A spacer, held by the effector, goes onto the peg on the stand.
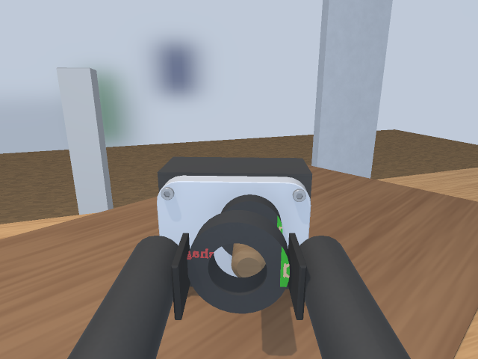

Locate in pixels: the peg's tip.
[248, 268]
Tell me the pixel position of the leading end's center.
[240, 253]
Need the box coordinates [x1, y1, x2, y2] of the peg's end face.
[236, 257, 260, 278]
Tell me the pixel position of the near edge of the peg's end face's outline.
[249, 257]
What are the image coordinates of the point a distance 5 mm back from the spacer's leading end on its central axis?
[238, 262]
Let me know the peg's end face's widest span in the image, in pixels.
24 px
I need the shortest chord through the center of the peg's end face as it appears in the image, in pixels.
21 px
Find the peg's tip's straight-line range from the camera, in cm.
11.6 cm
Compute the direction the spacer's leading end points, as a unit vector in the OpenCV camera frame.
[0.11, -0.29, 0.95]
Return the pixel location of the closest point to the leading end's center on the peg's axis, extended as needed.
[248, 292]
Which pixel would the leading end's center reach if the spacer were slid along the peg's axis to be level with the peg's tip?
[242, 233]
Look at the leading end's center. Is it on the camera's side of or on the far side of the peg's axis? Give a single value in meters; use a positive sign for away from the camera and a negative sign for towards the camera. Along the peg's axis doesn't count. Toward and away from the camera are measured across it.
-0.0131
